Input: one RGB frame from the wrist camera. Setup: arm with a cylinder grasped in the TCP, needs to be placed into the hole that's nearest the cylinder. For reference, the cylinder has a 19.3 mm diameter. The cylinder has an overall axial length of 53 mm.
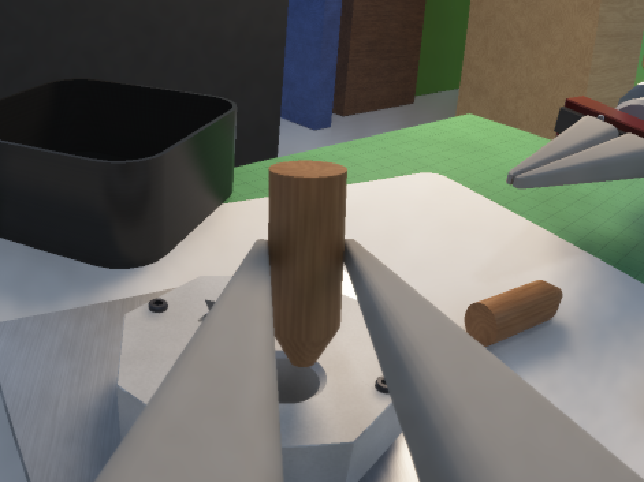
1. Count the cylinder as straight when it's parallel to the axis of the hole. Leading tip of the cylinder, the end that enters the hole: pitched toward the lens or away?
Toward the lens

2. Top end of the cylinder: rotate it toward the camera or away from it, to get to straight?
Toward

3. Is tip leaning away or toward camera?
toward

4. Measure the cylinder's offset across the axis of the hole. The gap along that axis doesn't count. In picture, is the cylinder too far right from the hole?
Yes

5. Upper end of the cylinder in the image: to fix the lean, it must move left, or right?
right

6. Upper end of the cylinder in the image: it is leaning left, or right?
left

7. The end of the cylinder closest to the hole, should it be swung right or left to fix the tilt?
It should be swung left.

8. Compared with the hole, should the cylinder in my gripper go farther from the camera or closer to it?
It should go farther from the camera.

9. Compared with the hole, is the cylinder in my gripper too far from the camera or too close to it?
It's too close to the camera.
